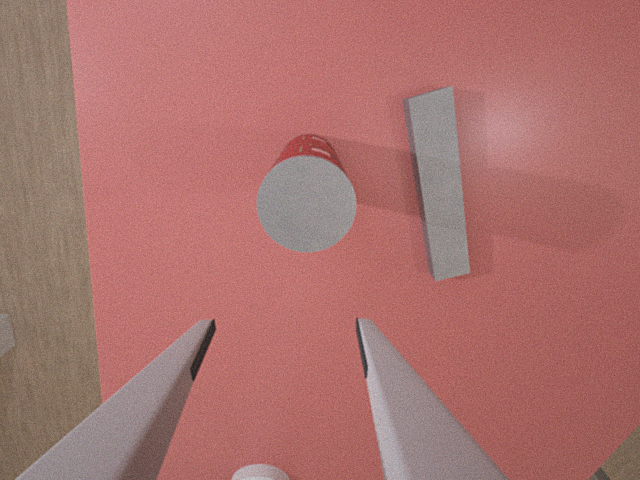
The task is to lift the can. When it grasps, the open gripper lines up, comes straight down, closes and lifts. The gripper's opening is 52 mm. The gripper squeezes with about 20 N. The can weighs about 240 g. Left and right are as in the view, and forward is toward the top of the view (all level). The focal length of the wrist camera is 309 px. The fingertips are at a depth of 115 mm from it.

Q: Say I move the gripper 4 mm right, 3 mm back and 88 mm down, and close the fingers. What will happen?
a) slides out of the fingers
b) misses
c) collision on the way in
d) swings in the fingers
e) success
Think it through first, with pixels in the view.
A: Open fingertips: (262, 237) and (344, 236)
Their height above the table: 110 mm
Way in: clear.
The fingers overlap it by 24 mm from their tips.
They meet a corner or a slope.
That's too steep for friction to hold.
Answer: a
